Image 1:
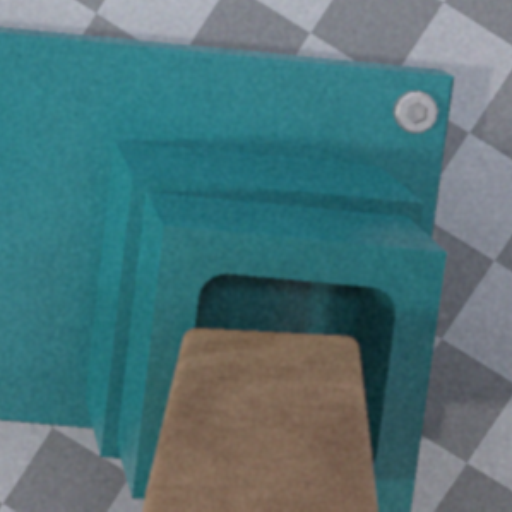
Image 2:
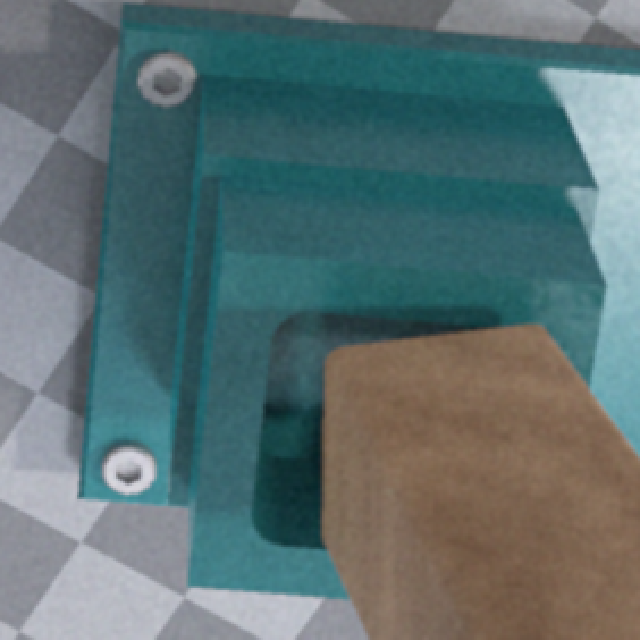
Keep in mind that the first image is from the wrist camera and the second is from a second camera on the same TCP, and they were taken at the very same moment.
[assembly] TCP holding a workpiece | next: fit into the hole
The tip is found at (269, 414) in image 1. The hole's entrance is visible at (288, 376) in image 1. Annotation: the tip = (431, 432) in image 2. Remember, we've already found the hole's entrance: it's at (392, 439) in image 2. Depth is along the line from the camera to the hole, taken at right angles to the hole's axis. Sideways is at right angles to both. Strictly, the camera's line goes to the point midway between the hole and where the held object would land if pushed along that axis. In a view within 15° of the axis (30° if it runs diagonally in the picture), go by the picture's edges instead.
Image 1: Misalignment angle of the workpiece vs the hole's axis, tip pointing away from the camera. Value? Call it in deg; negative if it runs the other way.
+8
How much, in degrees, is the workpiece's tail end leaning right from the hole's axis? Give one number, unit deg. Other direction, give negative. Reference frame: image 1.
-10
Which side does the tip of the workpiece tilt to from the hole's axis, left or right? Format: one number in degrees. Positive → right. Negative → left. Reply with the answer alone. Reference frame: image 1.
+10
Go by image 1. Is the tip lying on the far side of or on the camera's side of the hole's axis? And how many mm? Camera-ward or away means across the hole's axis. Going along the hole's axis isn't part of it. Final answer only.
1.2 mm to the far side
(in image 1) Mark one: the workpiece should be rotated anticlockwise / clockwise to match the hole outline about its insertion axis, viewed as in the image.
clockwise
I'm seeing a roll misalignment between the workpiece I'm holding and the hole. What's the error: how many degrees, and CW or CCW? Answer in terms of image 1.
6° CCW
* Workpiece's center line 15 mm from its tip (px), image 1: (266, 458)
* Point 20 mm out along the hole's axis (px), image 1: (326, 438)
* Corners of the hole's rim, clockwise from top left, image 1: (201, 270), (399, 289), (373, 479), (178, 462)
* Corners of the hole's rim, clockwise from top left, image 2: (275, 308), (541, 331), (505, 564), (247, 543)
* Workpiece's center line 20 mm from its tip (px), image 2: (506, 559)
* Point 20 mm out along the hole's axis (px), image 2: (411, 560)
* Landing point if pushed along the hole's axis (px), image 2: (427, 408)
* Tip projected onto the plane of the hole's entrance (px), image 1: (262, 401)
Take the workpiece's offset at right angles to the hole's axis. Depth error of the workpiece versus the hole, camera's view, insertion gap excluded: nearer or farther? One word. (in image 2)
nearer
